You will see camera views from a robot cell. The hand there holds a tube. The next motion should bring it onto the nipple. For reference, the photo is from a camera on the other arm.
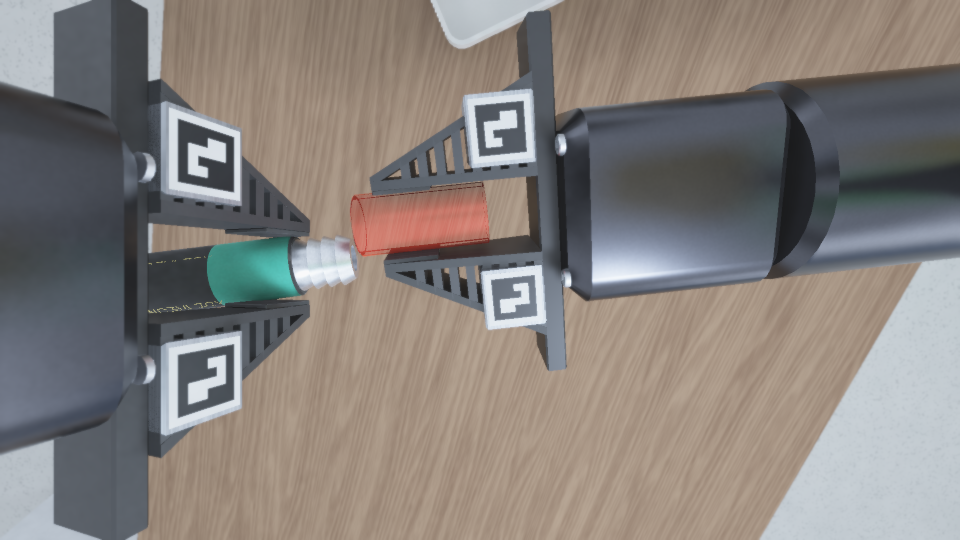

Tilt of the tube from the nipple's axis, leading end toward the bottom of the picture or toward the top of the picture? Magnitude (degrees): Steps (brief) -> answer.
Leading end at (359, 225)
30 mm back along its center line: (462, 214)
If it were straight, that would be at (462, 213)
The difference has a component of 2.0 px toward the bottom of the picture
At about 3.45 px/mm, that's 2.0 / 3.45 = 0.6 mm
Its tail end leans asin(0.6 / 30) = 1° that way, so its leading end points toward the top of the picture
So: 1 deg up

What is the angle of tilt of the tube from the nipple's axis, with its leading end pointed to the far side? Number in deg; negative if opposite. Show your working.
If it were straight, the tube would be seen about 81° from end-on
It's seen about 76° from end-on
Its tail end leans 81 - 76 = 5° to the near side, so its leading end points to the far side
So: 5
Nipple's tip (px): (354, 258)
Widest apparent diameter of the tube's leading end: 62 px
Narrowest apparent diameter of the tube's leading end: 15 px
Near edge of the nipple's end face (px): (350, 259)
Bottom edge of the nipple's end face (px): (357, 277)
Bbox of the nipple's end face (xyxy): [349, 238, 358, 277]
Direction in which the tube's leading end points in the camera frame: [-0.99, 0.11, -0.03]
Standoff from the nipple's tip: 3.1 mm
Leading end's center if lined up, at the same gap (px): (364, 256)
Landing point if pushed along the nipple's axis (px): (348, 227)
